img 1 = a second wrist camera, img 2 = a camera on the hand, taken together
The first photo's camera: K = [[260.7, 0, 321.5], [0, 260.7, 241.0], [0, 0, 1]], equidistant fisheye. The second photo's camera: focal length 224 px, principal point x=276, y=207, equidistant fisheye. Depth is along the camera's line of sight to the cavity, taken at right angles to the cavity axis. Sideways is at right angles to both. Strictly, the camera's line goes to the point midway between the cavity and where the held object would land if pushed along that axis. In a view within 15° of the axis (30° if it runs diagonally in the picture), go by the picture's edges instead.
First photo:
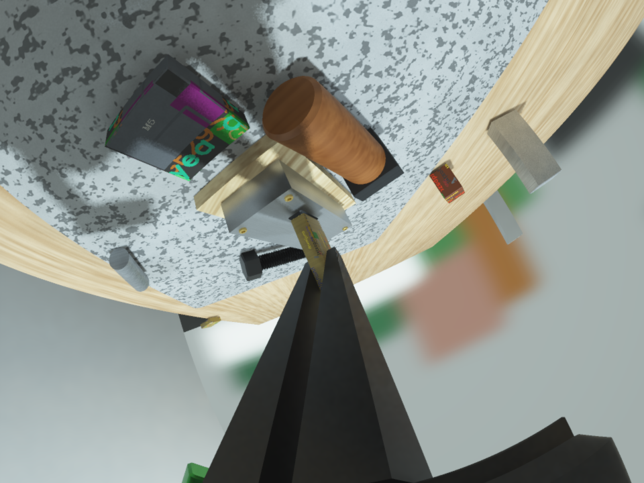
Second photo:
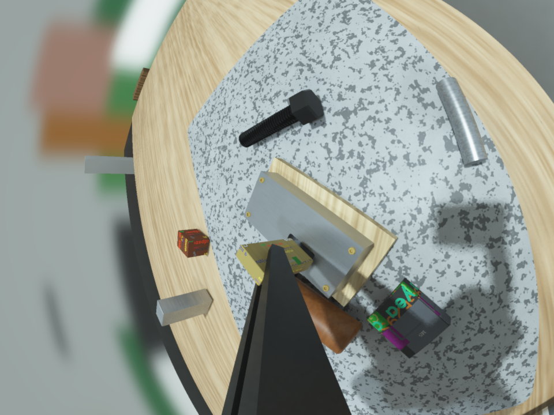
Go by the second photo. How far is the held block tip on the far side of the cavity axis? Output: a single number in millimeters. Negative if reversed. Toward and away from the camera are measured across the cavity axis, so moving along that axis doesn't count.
-1
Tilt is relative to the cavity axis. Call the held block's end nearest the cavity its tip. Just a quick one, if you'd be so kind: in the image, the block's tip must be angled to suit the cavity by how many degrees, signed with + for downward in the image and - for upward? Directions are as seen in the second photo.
-3°
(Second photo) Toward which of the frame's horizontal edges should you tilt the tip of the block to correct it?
Toward the top edge
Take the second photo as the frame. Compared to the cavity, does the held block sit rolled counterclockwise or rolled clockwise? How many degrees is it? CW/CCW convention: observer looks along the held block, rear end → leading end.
Clockwise, 2 deg
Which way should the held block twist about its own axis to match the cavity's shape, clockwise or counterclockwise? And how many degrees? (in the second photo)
Counterclockwise, 2 deg
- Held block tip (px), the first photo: x=305, y=220
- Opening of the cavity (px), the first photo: x=304, y=218
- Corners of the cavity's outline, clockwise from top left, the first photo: x=287, y=218, x=301, y=209, x=319, y=218, x=306, y=226
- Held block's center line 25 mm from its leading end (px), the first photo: x=321, y=257
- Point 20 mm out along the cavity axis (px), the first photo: x=316, y=246
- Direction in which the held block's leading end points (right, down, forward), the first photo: [-0.40, -0.88, 0.26]
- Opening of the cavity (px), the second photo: x=299, y=248
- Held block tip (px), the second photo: x=298, y=253
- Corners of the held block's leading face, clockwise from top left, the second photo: x=290, y=237, x=314, y=260, x=307, y=270, x=284, y=247
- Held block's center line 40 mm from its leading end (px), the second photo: x=254, y=263
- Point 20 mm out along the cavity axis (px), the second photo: x=280, y=254
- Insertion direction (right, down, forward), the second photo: [0.67, -0.03, 0.74]
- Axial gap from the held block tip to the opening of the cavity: 3 mm
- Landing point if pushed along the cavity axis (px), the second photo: x=301, y=252
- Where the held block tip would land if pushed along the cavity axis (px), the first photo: x=303, y=216
